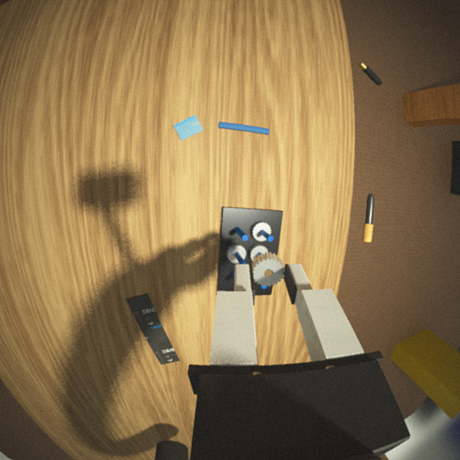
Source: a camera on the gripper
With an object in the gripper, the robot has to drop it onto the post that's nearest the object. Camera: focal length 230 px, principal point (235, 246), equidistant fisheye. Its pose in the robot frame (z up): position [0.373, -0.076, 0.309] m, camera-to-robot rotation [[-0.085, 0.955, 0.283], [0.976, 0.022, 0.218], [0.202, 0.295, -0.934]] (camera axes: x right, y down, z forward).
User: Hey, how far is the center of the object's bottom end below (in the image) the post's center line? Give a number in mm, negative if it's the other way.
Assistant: 0.7

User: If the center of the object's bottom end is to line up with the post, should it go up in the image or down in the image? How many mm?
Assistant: Up, 0.7 mm

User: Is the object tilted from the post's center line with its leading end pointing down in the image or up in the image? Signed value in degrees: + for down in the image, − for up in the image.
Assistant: -9

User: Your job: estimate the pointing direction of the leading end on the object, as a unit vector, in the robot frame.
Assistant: [-0.17, 0.19, -0.97]

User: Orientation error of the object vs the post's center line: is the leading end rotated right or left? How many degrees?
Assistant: Right, 12 degrees

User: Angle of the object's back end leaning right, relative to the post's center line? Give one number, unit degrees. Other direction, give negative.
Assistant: -12

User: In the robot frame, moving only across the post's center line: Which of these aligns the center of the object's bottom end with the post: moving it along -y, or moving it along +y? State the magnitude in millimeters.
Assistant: +y, 2.8 mm

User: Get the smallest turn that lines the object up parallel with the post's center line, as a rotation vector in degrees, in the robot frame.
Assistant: [-11, -10, 0]

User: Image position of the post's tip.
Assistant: (245, 237)

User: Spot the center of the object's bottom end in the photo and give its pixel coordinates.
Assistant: (267, 266)

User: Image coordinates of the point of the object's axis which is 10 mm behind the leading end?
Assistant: (268, 272)

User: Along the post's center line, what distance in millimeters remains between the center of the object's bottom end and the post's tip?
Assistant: Can't tell exactly at this size: about 63 to 91 mm. A closer look would help.

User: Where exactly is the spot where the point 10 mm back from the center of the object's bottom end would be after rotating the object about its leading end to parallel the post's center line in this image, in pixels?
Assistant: (271, 270)

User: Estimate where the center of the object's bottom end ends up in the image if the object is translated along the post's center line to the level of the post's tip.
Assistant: (242, 238)
